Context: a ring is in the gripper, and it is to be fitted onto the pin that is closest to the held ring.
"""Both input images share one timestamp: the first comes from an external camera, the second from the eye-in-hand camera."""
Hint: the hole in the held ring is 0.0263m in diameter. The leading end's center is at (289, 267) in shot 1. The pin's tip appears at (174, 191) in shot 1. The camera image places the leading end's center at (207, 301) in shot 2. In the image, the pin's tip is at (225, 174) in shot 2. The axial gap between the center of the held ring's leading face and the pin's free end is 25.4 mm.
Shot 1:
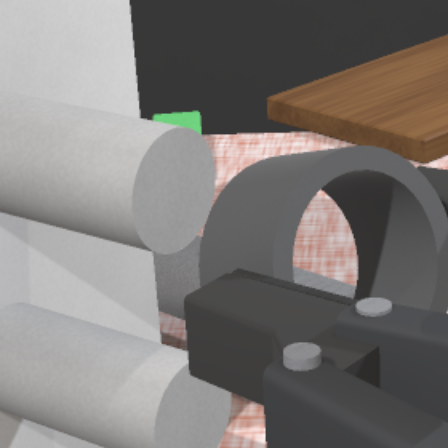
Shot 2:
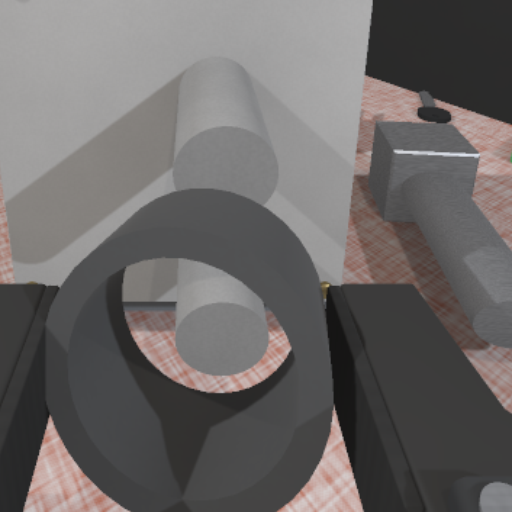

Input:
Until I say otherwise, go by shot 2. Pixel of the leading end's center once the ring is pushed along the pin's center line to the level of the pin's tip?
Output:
(204, 201)
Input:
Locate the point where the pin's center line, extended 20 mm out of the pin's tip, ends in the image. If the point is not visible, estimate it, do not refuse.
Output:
(233, 242)
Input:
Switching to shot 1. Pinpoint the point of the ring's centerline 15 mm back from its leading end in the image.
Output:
(353, 264)
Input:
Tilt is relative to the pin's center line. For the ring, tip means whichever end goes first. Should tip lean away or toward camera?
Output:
toward
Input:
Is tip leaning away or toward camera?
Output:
away
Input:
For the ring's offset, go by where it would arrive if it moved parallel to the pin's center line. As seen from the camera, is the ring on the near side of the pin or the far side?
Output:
near
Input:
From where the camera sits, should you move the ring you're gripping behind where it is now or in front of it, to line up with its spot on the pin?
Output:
Behind
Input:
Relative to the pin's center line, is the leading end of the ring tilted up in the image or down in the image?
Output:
Down
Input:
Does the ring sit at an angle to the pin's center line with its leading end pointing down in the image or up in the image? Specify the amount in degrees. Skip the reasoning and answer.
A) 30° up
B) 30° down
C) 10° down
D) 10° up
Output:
C
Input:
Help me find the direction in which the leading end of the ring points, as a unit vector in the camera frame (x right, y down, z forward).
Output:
[-0.56, -0.05, 0.83]
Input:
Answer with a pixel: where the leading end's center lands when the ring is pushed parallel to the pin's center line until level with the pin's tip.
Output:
(161, 234)
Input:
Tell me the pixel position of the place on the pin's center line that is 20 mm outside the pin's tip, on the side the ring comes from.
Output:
(275, 214)
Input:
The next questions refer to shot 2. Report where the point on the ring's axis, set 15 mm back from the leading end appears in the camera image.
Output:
(184, 361)
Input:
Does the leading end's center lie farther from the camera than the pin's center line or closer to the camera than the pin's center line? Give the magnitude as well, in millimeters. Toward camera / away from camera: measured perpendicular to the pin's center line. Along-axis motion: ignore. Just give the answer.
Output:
Farther, 5.6 mm
